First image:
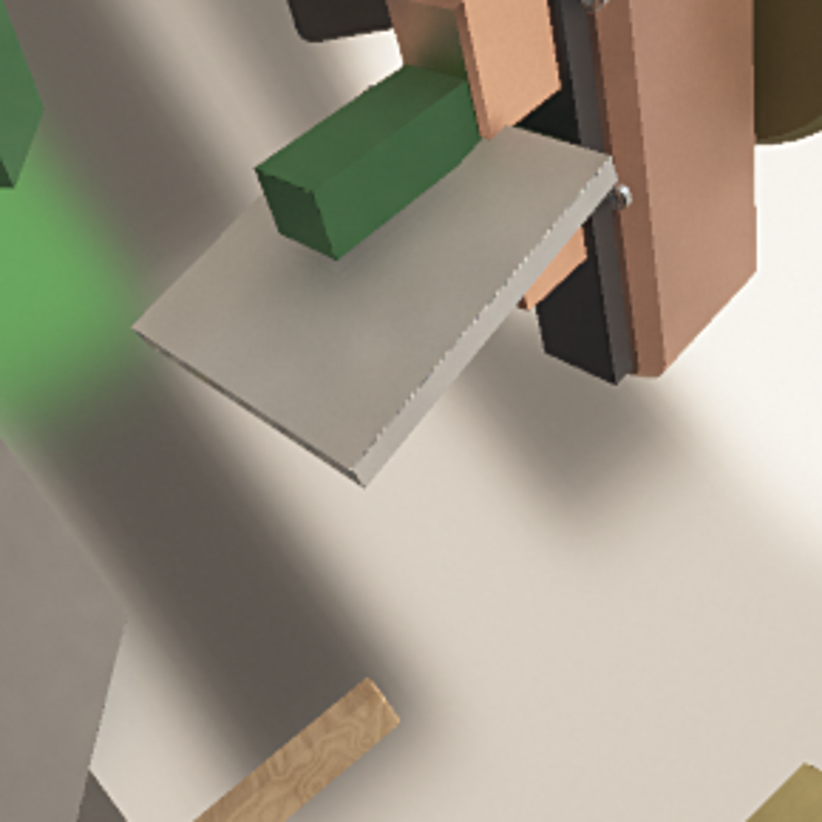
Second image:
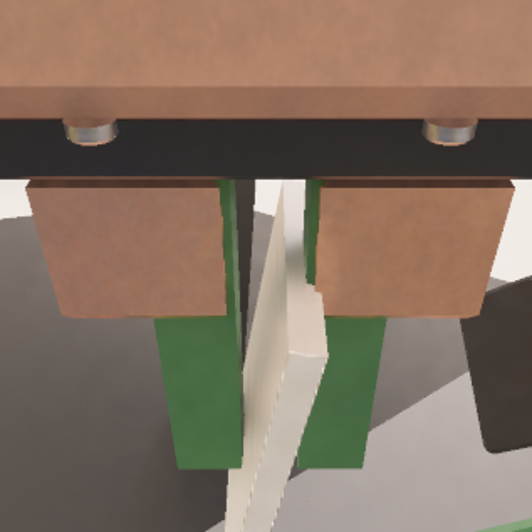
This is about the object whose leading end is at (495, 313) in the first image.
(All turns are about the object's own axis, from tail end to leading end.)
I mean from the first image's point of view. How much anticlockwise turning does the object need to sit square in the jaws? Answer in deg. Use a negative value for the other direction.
-11.7
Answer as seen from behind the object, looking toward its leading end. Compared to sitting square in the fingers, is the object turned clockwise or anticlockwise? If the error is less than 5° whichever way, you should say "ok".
clockwise
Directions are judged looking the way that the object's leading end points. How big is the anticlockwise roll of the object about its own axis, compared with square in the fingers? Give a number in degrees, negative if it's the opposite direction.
-11.7
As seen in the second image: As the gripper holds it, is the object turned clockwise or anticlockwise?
clockwise
